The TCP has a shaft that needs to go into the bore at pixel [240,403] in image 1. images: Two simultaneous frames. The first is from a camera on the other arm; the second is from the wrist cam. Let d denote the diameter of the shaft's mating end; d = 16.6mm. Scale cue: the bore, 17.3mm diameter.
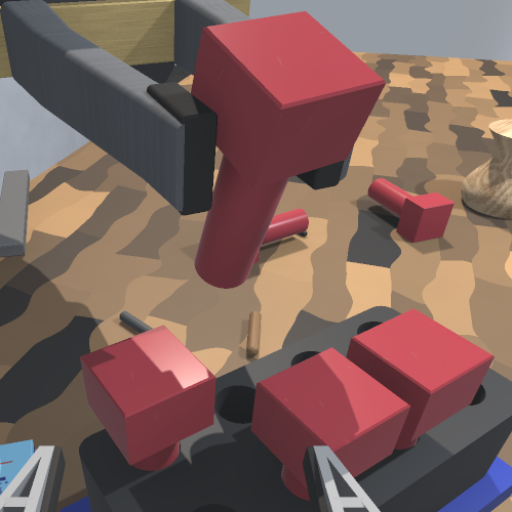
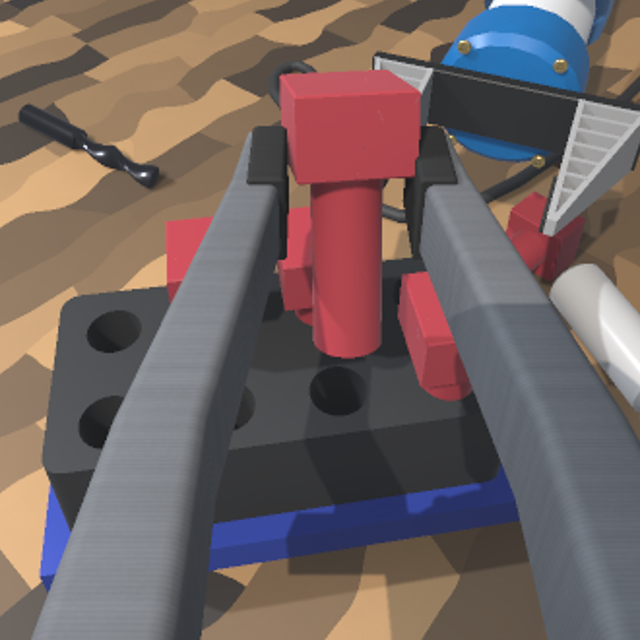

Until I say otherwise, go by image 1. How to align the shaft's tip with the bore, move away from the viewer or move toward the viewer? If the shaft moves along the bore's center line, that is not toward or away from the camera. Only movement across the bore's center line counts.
toward
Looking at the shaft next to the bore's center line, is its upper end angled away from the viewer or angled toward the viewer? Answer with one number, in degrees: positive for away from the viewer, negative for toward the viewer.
-18
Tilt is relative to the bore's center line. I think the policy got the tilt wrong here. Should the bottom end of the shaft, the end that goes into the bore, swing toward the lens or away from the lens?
toward
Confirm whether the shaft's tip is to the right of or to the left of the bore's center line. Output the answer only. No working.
left
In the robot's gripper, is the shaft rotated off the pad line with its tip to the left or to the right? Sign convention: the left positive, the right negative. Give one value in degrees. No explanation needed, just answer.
+1
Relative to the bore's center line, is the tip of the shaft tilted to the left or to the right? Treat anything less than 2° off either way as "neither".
left
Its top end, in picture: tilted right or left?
right
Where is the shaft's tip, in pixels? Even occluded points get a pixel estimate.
(221, 266)
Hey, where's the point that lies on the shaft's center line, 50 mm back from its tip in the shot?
(273, 116)
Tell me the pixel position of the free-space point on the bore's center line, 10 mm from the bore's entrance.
(242, 381)
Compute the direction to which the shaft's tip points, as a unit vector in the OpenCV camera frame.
[-0.16, 0.52, 0.84]
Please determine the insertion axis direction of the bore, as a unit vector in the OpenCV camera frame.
[0.01, 0.77, 0.64]
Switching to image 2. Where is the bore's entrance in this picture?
(338, 390)
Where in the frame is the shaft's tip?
(347, 339)
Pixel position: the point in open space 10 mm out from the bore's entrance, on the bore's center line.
(339, 369)
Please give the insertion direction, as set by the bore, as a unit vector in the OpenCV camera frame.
[0.00, 0.78, 0.63]
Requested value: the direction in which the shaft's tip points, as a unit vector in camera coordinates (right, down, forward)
[0.02, 0.95, 0.30]
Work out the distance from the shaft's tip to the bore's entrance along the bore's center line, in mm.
43.6 mm
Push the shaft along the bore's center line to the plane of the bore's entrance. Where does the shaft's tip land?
(342, 439)
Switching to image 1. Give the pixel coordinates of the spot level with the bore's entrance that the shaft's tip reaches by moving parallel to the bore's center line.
(216, 373)
